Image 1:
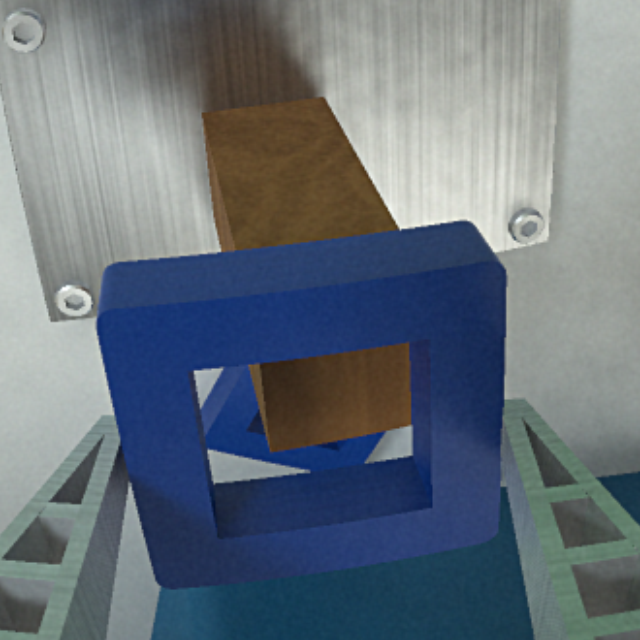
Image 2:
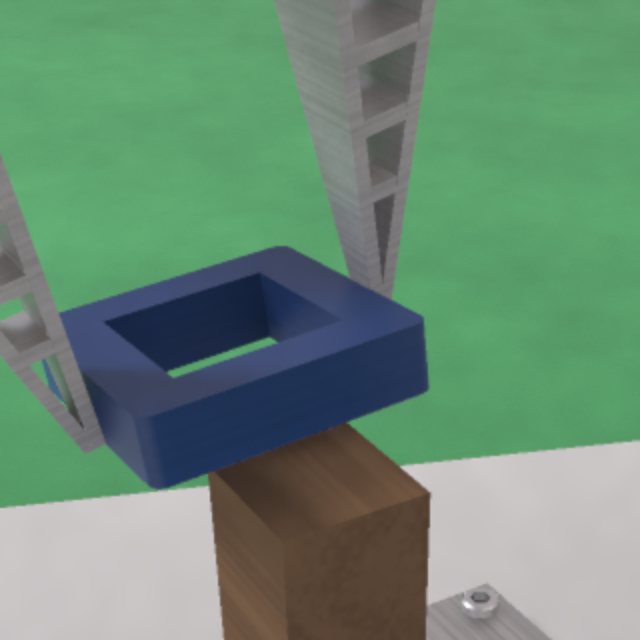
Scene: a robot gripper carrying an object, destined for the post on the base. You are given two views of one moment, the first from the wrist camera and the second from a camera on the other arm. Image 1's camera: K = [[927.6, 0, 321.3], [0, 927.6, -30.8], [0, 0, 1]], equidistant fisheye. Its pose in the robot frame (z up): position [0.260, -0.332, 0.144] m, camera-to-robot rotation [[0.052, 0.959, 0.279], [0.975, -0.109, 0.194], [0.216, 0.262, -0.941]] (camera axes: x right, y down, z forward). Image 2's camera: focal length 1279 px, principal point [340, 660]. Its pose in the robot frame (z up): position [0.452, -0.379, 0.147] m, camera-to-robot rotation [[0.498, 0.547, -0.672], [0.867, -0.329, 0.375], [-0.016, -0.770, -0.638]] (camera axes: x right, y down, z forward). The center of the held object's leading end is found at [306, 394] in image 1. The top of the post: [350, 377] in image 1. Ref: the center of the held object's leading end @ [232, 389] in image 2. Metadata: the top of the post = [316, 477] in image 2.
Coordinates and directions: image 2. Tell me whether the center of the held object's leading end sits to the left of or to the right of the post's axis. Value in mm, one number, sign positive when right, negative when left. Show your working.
Leading end at [232, 389], post at [316, 477]
Gap along the axis ≈ 10.4 mm
Pushed straight on, it lands at [237, 463]
Its miss has a component of 77.9 px left
Scale that way ≈ 8.06 px/mm
Offset = 77.9 / 8.06 = 9.7 mm
Final answer: -9.7
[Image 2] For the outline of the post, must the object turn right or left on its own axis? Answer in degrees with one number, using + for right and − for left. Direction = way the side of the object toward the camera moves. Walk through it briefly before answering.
Across its leading end, its midline runs from [95, 436] to [358, 345]
Matched to the post, that would run from [95, 436] to [358, 345]
So it's rolled about 0°
Final answer: 0
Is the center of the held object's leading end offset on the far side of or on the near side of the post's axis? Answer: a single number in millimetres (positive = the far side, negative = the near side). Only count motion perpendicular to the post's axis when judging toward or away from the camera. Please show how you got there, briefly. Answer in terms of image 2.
Image 2: leading end at [232, 389], post at [316, 477]
Image 1: leading end at [306, 394], post at [350, 377]
Let g be the gap along the axis, d the offset away from image 2's camera, and s the offset to the right in image 2
s ≈ -9.7 mm
In image 2 it looks 10.8 mm out along the axis: 0.85 g + 0.52 d + 0.02 s = 10.8
In image 1 it looks 0.2 mm out along the axis: 0.68 g - 0.57 d + 0.47 s = 0.2
Solving: g = 10.4 mm, d = 4.1 mm
Final answer: 4.1
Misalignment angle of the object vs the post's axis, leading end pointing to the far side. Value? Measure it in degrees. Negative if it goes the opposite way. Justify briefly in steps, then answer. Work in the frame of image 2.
Leading end at [232, 389]
10 mm back along its center line: [217, 309]
If it were straight, that would be at [225, 310]
The difference has a component of 2.0 px to the far side
At about 3.7 px/mm, that's 2.0 / 3.7 = 0.5 mm
Its tail end leans asin(0.5 / 10) = 3° that way, so its leading end points to the near side
Final answer: -3
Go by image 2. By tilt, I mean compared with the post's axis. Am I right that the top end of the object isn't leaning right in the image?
Yes
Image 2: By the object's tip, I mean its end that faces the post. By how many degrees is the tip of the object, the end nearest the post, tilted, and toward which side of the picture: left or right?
6° to the right
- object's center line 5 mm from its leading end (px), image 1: [313, 424]
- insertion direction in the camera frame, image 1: [-0.22, -0.26, 0.94]
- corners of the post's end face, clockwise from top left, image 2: [206, 463], [346, 421], [430, 492], [282, 542]
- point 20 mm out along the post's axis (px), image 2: [311, 325]
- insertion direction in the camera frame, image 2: [0.02, 0.77, 0.64]
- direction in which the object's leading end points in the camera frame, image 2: [0.12, 0.79, 0.60]
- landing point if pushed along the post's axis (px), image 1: [286, 333]
